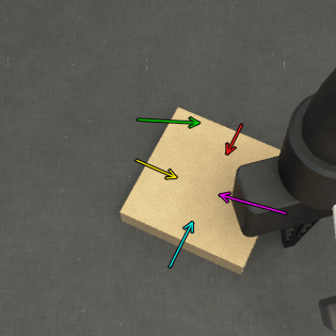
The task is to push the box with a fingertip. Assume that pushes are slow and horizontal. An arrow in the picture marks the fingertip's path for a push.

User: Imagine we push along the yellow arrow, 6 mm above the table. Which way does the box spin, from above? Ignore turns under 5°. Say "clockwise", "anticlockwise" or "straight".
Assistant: straight
